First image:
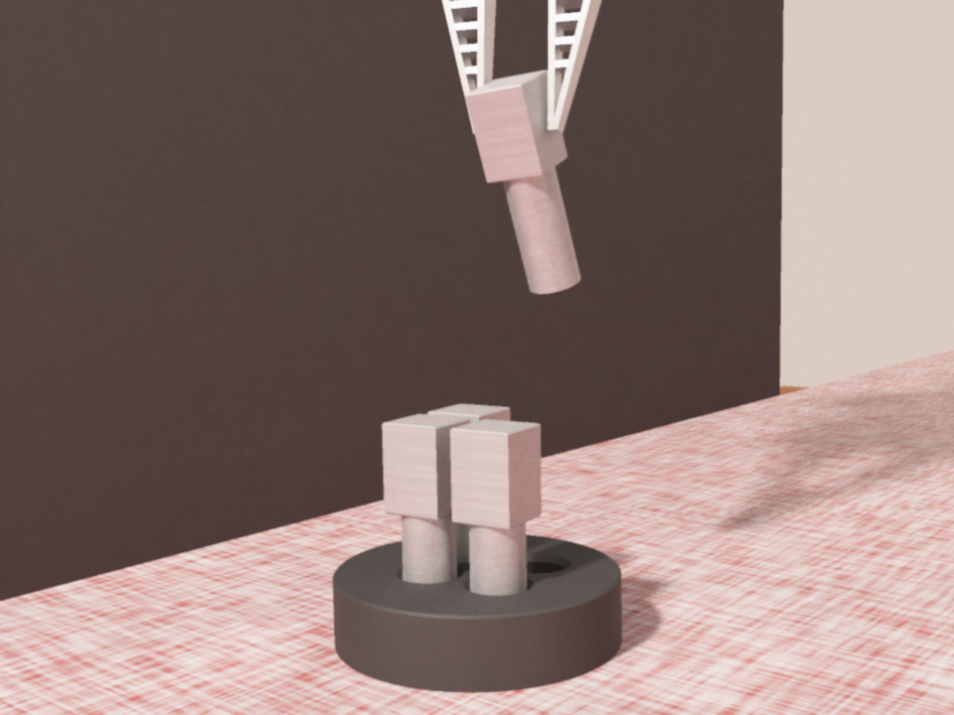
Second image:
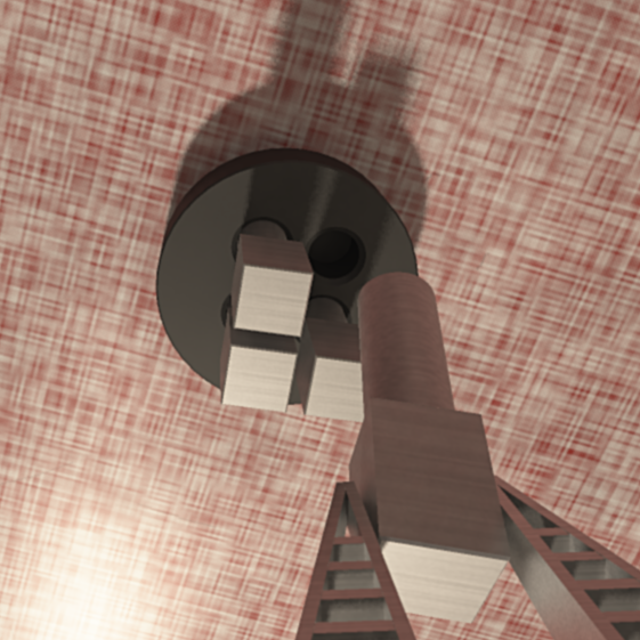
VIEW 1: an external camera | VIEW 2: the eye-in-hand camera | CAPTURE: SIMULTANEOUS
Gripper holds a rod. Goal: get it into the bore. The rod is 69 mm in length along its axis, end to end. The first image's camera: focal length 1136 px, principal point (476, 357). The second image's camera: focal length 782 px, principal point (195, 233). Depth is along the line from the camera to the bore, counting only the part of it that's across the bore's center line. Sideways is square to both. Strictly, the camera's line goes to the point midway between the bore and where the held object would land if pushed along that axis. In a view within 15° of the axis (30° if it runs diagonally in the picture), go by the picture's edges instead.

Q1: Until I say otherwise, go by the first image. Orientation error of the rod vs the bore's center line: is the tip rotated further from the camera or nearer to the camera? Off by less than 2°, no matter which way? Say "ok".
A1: Further

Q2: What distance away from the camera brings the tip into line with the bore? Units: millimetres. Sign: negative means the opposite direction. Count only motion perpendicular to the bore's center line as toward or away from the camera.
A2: -19.4

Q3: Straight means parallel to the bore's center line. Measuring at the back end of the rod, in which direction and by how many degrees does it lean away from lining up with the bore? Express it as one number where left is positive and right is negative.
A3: +12°

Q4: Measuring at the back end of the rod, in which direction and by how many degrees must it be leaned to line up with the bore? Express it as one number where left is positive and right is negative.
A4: -12°

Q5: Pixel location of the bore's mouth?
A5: (537, 563)

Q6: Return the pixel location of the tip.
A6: (555, 283)

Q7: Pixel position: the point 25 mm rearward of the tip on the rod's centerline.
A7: (538, 213)

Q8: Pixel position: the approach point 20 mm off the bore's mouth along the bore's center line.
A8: (536, 504)

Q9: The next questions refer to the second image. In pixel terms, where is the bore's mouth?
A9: (334, 256)

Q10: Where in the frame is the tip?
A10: (396, 301)

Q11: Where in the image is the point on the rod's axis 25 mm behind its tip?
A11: (405, 381)

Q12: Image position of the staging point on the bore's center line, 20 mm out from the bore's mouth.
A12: (343, 276)

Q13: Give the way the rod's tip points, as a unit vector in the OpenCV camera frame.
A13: [0.13, -0.59, 0.80]

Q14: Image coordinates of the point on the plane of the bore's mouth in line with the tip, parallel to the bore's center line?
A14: (337, 199)

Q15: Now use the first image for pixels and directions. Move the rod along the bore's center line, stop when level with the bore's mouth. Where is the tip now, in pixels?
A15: (558, 547)

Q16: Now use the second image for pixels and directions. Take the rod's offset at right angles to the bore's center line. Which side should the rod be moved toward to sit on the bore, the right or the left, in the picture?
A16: left

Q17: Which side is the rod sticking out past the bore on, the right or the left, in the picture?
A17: right
